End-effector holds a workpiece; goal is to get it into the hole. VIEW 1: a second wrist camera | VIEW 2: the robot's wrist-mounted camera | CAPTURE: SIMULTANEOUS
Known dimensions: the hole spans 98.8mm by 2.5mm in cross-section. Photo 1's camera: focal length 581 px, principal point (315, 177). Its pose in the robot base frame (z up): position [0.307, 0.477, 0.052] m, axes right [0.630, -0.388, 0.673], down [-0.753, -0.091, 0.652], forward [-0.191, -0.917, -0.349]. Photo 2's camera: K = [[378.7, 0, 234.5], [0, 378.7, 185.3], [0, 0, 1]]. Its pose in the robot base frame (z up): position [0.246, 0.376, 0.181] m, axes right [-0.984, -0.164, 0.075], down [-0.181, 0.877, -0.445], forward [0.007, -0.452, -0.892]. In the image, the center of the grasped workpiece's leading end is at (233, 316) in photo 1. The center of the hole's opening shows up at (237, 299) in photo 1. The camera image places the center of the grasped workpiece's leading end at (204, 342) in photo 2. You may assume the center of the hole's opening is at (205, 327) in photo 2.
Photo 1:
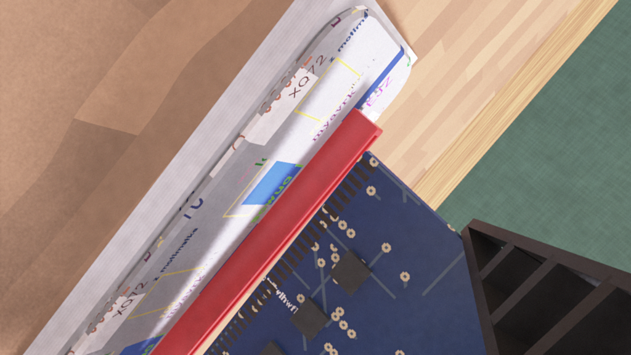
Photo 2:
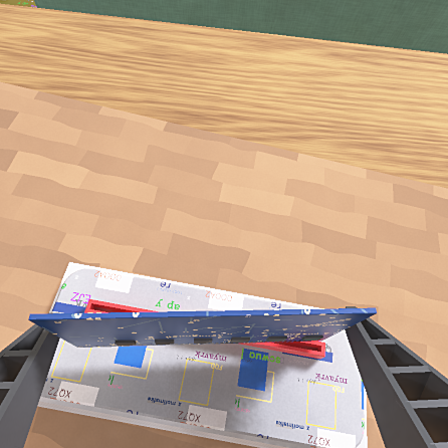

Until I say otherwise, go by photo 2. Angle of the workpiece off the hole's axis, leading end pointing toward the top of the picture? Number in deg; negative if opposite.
0
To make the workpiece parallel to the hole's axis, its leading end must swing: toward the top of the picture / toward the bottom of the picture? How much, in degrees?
0 deg
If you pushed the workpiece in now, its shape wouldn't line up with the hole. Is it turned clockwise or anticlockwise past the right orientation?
It's turned anticlockwise past it.
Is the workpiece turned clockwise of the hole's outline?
No.
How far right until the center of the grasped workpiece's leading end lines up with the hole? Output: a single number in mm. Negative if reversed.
+0.4
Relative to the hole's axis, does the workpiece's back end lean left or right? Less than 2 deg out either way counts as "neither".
neither
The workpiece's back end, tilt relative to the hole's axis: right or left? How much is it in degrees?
1 deg right
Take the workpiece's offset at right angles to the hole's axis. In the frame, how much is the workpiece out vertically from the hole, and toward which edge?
6.3 mm, toward the bottom edge
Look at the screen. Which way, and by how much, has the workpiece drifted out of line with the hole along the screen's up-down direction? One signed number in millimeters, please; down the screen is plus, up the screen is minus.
+6.3 mm
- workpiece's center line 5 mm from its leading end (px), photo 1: (248, 333)
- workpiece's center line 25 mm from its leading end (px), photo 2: (207, 331)
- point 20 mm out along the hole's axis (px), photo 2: (206, 317)
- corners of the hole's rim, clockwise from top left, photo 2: (95, 303), (317, 344), (317, 351), (93, 309)
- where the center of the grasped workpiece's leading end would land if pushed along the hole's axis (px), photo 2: (204, 343)
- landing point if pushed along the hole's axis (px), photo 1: (223, 305)
